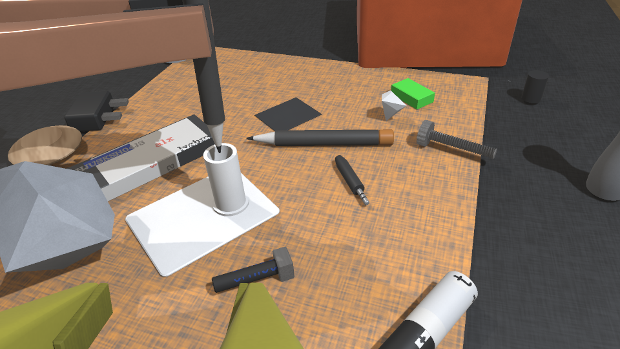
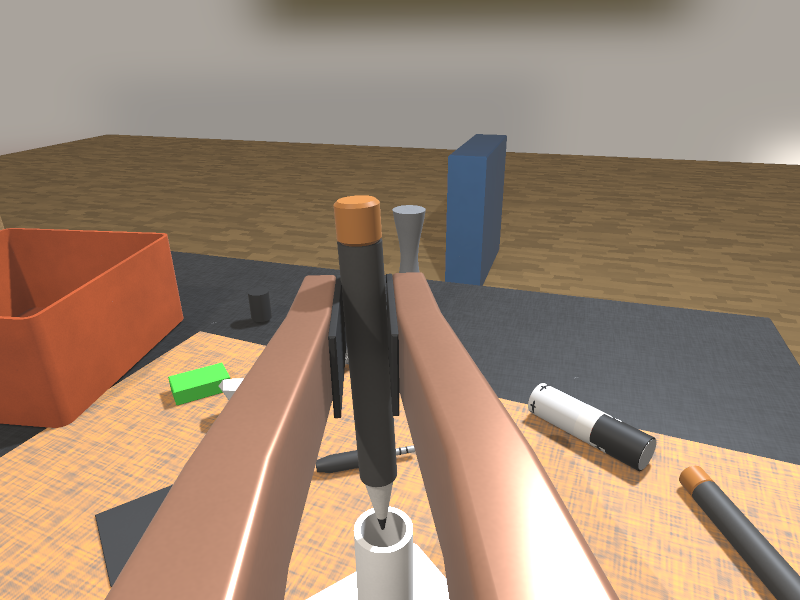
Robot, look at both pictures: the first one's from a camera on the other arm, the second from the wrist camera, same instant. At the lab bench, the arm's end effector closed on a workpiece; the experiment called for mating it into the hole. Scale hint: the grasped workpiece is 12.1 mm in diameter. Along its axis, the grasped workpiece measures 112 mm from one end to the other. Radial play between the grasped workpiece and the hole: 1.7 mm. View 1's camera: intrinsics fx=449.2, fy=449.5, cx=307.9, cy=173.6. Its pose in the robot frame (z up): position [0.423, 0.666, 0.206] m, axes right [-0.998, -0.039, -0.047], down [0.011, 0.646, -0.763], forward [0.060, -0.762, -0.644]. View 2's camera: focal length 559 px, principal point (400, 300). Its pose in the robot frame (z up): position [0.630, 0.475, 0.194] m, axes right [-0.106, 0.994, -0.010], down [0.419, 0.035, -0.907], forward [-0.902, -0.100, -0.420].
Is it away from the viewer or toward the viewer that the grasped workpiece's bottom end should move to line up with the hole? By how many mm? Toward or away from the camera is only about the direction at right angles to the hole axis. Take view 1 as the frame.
0 mm
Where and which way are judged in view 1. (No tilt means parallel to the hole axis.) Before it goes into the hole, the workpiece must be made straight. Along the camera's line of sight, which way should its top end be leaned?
Toward the camera
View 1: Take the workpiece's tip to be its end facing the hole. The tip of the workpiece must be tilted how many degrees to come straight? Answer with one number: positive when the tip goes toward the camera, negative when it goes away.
-1.8°
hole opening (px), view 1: (220, 153)
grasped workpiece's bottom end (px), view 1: (219, 152)
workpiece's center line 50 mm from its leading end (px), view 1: (207, 75)
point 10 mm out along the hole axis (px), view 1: (217, 139)
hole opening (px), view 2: (383, 528)
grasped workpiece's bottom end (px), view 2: (382, 528)
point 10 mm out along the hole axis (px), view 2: (382, 506)
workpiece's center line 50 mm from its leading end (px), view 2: (372, 402)
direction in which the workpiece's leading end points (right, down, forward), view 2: [0.05, 0.92, 0.38]
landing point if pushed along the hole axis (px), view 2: (382, 528)
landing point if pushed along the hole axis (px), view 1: (219, 152)
